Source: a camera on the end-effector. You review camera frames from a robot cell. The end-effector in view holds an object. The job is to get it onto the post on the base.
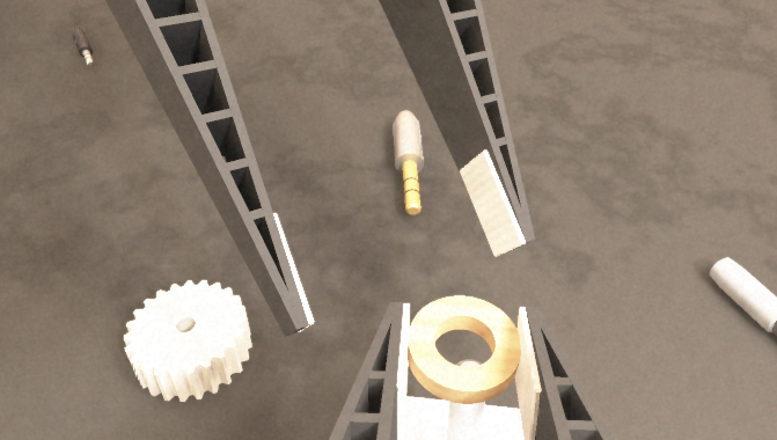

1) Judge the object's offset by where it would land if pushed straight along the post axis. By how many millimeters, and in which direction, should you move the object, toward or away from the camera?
4.3 mm away from the camera

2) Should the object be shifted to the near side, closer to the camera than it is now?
No

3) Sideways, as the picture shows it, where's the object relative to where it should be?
Too far left

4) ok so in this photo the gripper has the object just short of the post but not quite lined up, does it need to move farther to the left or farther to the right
farther to the right

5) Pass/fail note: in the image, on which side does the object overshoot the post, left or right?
Left

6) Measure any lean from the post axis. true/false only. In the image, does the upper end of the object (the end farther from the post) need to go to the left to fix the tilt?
true

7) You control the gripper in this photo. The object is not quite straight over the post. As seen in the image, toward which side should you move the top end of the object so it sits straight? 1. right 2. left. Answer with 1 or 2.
2

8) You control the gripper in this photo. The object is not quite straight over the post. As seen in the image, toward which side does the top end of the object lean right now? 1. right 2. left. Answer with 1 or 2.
1
